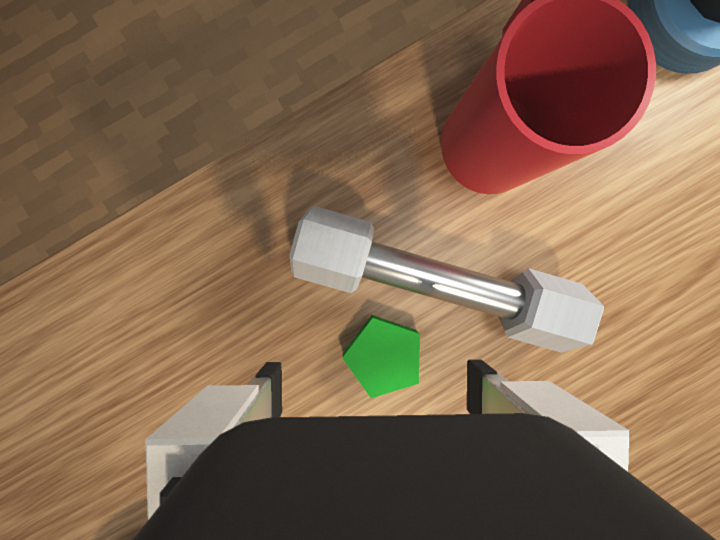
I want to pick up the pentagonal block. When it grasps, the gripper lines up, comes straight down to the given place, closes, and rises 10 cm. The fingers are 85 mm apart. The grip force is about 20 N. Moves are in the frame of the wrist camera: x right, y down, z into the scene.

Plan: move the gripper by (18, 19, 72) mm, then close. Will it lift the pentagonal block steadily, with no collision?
Yes.

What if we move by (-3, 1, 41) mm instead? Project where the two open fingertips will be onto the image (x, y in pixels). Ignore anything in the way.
(295, 362) and (436, 360)

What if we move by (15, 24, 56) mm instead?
(328, 389) and (457, 387)

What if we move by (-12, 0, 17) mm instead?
(267, 373) and (430, 371)

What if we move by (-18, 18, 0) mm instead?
(242, 426) and (427, 422)

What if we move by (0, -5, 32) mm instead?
(297, 355) and (446, 353)

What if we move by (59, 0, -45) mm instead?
(436, 449) and (709, 443)

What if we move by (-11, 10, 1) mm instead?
(257, 409) and (441, 406)

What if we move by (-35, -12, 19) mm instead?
(225, 350) and (388, 348)
